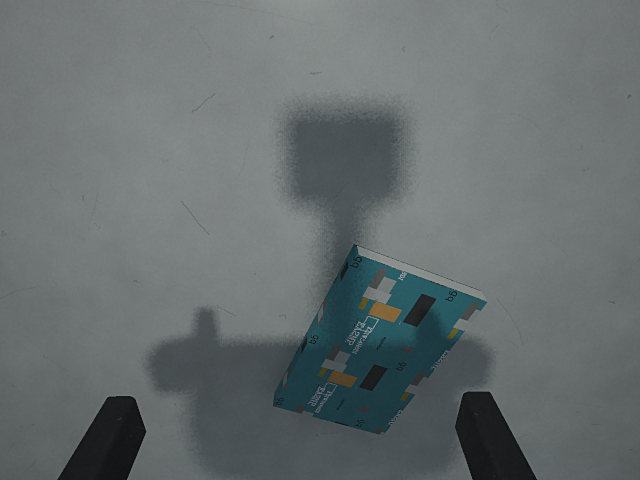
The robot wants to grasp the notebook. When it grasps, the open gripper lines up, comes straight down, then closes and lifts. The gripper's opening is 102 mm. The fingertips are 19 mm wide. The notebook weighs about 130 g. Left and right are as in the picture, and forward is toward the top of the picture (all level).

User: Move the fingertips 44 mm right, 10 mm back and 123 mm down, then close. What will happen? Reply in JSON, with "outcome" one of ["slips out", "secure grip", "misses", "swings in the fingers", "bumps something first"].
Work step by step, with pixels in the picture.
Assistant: Open fingertips: (294, 247) and (465, 245)
Their height above the table: 7 mm
Way in: clear.
The fingers overlap it by 5 mm from their tips.
They meet a corner or a slope.
That's too steep for friction to hold.
Answer: {"outcome": "slips out"}
